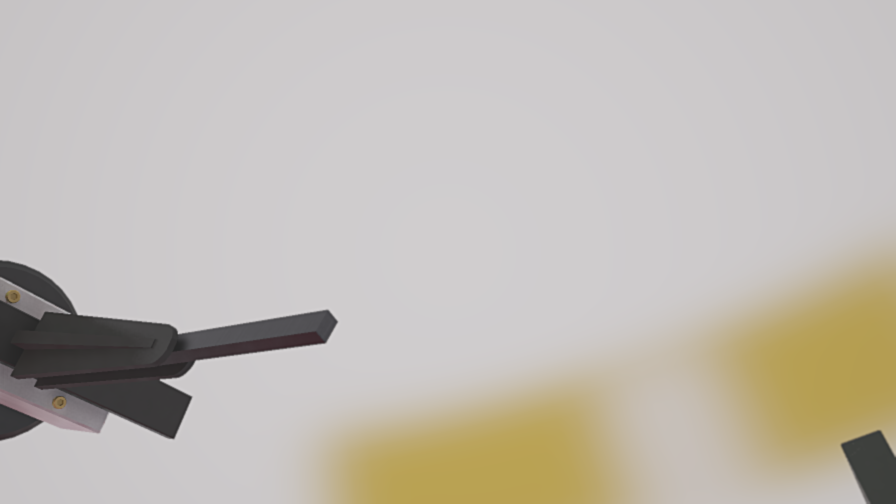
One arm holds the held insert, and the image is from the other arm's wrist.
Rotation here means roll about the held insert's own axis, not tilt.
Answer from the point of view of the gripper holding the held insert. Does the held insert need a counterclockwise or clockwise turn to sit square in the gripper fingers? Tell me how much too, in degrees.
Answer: clockwise, 16°
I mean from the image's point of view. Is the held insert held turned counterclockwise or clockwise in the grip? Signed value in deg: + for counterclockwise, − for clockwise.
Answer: -16
